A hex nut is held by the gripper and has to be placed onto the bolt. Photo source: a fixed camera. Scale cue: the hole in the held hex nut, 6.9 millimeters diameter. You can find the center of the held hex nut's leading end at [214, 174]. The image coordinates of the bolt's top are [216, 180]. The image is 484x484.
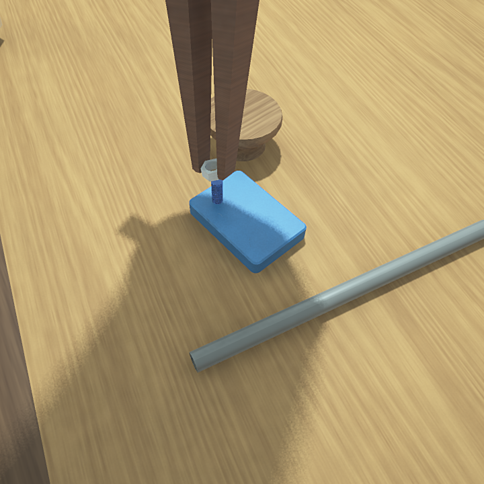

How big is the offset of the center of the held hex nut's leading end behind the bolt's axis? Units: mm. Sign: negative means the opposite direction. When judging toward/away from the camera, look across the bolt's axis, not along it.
-8
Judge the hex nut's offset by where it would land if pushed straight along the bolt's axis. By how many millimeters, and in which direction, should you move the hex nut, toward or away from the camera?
8 mm away from the camera
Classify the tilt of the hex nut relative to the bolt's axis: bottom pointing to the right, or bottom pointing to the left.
right
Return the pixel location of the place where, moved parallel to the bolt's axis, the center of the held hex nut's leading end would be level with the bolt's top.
[214, 192]
